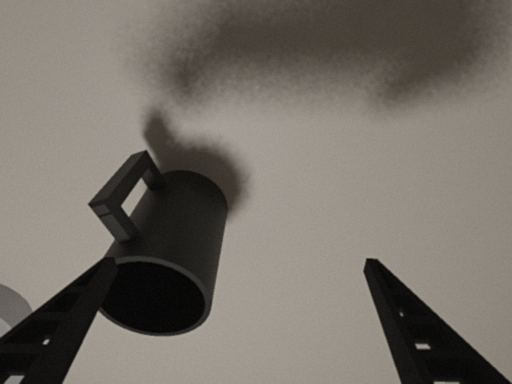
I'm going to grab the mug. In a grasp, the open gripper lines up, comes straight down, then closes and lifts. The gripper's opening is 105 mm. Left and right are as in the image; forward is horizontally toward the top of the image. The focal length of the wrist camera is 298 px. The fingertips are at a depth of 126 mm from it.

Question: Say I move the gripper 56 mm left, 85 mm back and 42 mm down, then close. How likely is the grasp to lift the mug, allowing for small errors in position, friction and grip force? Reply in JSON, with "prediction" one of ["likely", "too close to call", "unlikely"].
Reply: {"prediction": "unlikely"}

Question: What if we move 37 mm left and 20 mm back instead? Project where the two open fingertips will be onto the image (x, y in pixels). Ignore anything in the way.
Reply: [46, 293] and [273, 294]

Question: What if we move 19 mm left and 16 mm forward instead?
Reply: [59, 234] and [323, 235]
